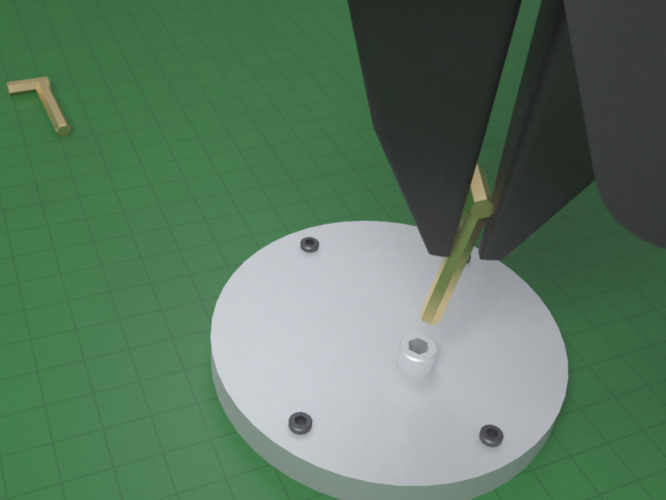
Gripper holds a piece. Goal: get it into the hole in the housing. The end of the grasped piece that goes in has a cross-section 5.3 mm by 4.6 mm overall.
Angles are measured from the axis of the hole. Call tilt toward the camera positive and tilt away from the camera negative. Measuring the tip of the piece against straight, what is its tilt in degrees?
+5°
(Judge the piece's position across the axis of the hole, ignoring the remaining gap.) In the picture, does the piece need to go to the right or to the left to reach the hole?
It needs to go to the left.
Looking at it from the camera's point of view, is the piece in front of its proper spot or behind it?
front
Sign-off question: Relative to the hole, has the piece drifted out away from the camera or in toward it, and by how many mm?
In toward the camera, 1.5 mm
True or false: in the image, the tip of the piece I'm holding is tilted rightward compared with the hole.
False
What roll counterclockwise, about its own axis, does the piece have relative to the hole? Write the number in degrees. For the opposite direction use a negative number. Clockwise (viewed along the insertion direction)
0
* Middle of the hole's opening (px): (418, 346)
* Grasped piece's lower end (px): (429, 318)
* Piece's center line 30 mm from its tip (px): (472, 219)
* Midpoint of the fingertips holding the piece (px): (464, 253)
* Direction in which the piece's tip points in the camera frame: [-0.25, 0.77, 0.58]
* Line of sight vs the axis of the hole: 44°
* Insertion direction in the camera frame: [-0.09, 0.76, 0.64]
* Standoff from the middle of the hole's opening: 1.15 cm
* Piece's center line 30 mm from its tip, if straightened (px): (451, 221)
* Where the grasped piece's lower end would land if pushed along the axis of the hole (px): (421, 351)
